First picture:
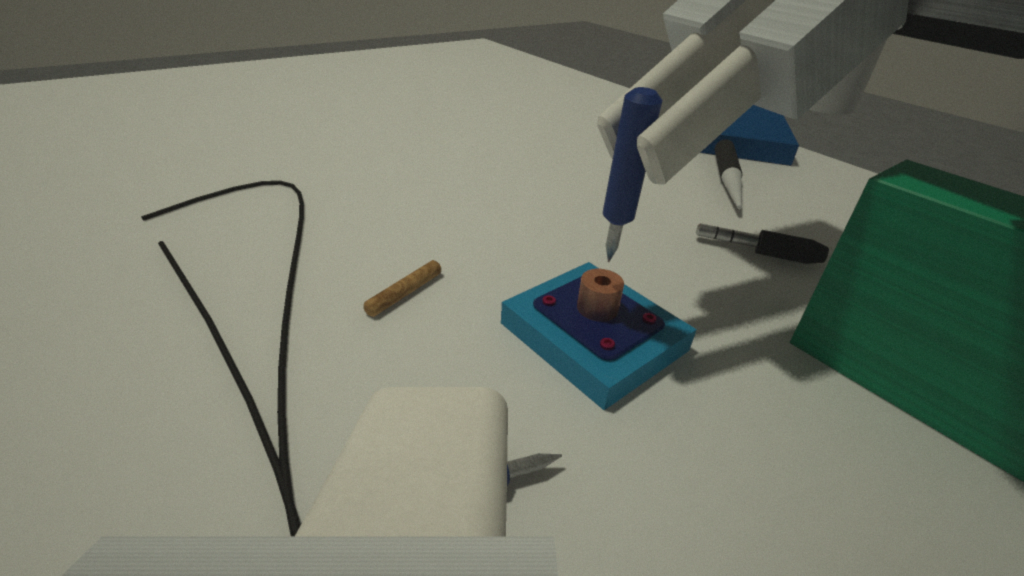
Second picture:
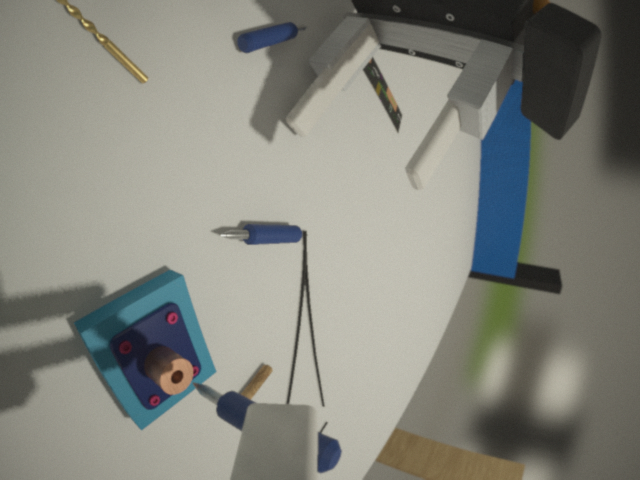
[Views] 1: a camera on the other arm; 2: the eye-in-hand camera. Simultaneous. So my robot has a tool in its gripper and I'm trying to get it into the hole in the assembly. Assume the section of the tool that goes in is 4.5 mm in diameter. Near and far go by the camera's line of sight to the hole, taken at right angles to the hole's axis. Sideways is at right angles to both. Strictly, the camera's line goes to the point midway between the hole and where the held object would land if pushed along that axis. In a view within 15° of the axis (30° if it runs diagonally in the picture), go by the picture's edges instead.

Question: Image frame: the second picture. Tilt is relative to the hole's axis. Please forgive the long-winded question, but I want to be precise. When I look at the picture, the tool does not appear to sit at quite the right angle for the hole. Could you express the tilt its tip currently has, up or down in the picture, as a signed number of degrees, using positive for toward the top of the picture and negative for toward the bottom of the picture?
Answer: -2°
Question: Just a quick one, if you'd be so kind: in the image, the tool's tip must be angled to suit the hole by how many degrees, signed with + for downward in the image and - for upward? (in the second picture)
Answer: -2°
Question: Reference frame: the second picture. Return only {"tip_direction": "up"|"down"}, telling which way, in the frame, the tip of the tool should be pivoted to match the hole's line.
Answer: {"tip_direction": "up"}
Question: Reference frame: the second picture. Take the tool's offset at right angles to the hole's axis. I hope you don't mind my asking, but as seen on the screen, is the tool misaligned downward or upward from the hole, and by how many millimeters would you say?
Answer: Upward, 2 mm
